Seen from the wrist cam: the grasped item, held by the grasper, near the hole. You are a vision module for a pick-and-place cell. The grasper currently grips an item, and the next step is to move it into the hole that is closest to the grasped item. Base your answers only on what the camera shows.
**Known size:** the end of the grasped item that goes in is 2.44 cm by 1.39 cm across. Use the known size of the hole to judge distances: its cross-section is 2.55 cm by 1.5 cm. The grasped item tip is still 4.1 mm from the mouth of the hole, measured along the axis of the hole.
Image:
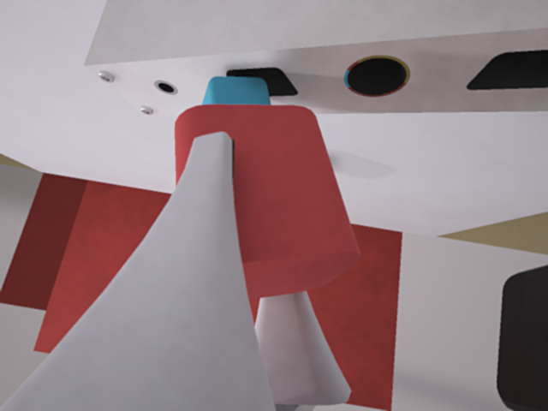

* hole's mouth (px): (258, 83)
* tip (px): (236, 93)
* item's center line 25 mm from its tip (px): (246, 150)
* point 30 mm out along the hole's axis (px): (242, 164)
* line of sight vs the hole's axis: 55°
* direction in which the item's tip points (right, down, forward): [-0.17, -0.87, 0.45]
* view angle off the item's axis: 42°
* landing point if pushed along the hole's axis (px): (238, 82)
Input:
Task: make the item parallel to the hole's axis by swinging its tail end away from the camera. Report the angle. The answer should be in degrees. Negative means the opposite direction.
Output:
+18
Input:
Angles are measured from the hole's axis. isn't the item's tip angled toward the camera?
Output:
no
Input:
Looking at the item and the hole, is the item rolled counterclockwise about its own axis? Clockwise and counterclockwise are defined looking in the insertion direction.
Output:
no
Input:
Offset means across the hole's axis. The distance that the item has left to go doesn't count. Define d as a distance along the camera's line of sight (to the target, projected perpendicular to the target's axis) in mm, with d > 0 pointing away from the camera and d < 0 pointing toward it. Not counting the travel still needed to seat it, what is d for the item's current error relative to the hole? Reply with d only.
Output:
2.7
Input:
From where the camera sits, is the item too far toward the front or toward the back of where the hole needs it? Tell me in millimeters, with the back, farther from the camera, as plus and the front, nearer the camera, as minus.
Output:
+2.7 mm
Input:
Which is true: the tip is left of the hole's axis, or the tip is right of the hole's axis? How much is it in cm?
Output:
0.67 cm left
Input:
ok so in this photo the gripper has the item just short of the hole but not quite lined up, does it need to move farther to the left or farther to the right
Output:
farther to the right
